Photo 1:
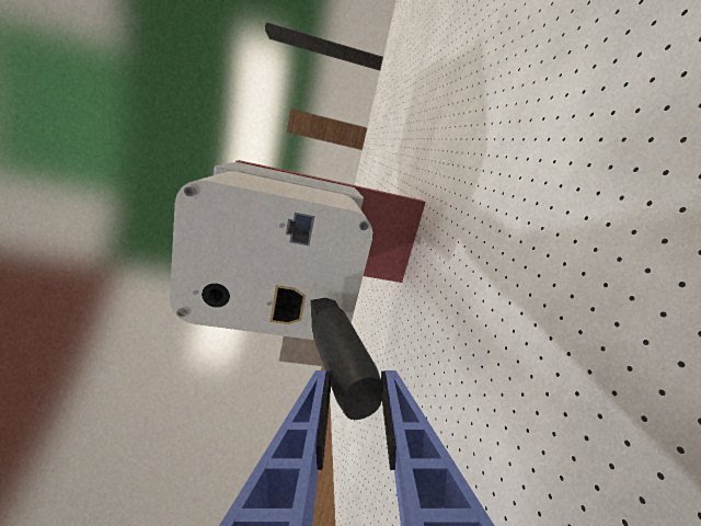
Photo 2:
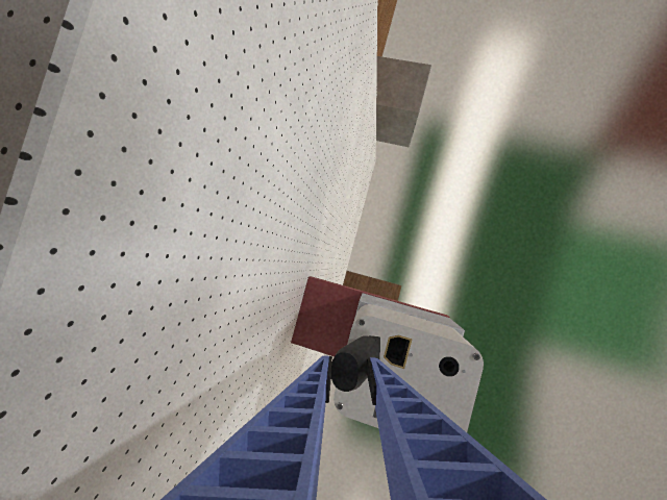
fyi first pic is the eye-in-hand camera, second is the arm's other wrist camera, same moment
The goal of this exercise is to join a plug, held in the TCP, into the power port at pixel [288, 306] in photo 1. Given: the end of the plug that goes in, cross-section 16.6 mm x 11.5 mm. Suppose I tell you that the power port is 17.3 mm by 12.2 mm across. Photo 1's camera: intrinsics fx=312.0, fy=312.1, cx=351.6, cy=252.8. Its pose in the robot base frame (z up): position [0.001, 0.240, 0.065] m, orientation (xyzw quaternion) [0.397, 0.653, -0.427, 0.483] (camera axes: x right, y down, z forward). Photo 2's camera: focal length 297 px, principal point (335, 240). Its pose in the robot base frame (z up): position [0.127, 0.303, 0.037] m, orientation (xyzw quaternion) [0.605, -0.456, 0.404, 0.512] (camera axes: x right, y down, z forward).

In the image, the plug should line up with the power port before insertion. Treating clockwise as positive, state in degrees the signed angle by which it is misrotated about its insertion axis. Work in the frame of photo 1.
-13°

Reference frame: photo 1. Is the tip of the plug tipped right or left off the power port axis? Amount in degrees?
left, 14°

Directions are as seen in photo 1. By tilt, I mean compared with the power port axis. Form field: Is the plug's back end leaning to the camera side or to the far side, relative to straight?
The back end leans 3° to the far side.
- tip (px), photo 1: (323, 313)
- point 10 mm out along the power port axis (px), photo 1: (286, 316)
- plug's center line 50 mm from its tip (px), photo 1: (362, 397)
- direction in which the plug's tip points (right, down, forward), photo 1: [-0.33, -0.37, 0.87]
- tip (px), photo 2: (371, 349)
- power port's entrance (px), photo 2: (397, 350)
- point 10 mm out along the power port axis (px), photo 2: (398, 355)
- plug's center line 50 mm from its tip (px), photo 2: (344, 371)
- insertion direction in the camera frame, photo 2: [0.14, 0.06, 0.99]
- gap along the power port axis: 6.4 mm
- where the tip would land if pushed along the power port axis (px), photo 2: (371, 346)
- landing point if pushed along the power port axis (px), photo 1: (323, 306)

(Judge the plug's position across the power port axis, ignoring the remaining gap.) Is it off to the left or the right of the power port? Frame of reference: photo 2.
left

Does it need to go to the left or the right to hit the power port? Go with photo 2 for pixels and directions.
right
